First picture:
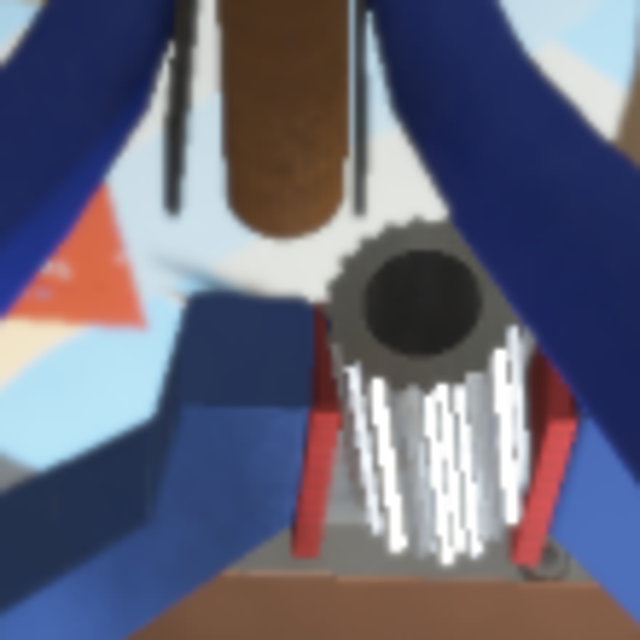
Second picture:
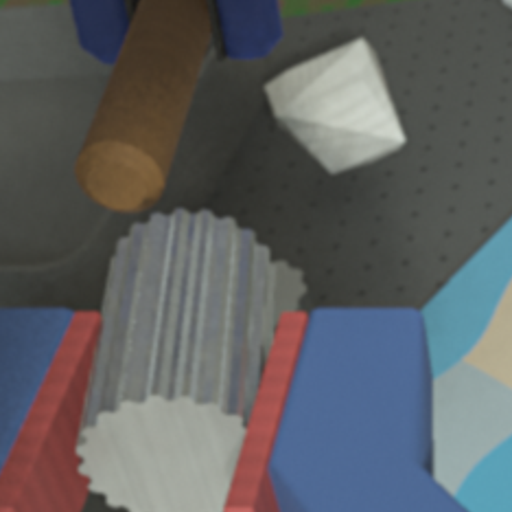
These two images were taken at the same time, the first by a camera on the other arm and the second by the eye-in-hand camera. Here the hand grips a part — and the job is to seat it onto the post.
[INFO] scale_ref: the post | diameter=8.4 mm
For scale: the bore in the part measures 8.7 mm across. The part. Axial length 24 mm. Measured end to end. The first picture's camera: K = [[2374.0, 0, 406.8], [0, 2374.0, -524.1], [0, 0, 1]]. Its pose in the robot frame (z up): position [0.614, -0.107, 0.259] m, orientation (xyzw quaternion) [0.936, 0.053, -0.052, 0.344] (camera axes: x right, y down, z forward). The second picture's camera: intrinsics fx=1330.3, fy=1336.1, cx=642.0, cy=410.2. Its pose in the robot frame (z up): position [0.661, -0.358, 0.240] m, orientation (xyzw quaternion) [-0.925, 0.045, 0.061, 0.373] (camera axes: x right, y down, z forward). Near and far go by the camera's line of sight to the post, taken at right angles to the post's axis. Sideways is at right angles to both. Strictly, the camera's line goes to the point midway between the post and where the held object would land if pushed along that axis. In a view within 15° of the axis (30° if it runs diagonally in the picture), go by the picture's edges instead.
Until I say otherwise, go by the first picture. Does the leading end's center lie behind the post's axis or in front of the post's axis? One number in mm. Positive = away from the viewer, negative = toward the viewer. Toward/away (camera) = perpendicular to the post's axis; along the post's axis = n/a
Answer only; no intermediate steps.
0.7
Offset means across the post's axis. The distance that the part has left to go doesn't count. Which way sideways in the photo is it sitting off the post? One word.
right
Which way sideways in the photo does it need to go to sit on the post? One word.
left
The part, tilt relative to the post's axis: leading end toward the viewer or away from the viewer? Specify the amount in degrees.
0 deg
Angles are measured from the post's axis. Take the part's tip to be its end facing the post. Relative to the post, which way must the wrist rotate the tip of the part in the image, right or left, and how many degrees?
Right, 5 degrees
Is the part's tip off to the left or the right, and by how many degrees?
The left, 5°
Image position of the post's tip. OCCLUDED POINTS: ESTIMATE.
[285, 198]
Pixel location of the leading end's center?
[422, 302]
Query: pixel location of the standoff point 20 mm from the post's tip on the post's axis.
[288, 357]
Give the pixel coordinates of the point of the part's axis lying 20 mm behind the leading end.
[438, 444]
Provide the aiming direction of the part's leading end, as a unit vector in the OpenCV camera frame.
[-0.07, -0.77, -0.63]
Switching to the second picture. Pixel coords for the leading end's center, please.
[195, 273]
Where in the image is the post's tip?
[116, 186]
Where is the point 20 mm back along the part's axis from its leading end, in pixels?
[177, 426]
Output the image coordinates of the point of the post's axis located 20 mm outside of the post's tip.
[69, 318]
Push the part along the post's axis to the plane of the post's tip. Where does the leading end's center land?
[218, 186]
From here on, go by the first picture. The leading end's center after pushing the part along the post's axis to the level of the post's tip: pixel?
[427, 190]
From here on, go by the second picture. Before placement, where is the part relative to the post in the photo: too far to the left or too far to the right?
It's too far to the right.
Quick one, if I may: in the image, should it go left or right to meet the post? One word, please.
left
